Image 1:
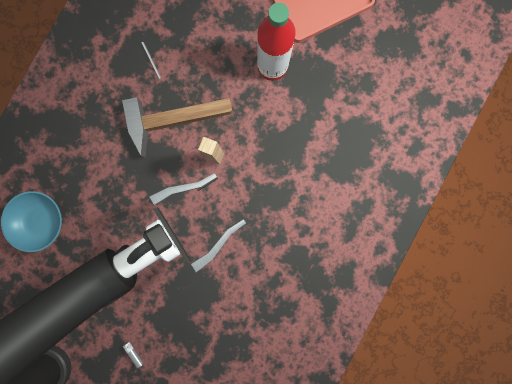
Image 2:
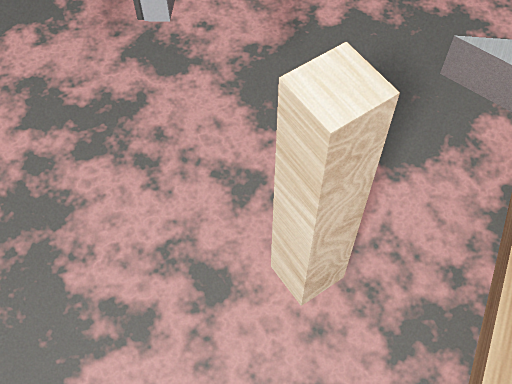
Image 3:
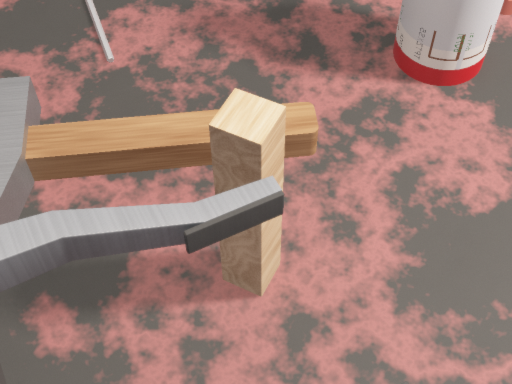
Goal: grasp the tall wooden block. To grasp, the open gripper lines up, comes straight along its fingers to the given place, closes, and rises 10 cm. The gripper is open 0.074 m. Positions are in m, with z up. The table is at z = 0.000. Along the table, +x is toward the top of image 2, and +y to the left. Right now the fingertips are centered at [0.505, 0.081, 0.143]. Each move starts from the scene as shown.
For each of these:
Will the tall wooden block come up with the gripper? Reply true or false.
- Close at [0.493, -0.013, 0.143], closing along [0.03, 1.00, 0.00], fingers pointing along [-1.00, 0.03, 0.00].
false
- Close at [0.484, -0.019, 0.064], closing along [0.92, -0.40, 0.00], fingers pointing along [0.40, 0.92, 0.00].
false
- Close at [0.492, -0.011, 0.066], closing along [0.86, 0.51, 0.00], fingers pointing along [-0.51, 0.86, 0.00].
true
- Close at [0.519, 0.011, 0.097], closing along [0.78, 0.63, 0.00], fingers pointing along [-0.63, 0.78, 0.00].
false
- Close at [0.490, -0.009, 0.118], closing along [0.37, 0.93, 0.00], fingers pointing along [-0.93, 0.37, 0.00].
true
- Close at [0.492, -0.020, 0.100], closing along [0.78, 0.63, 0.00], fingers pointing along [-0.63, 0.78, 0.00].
true
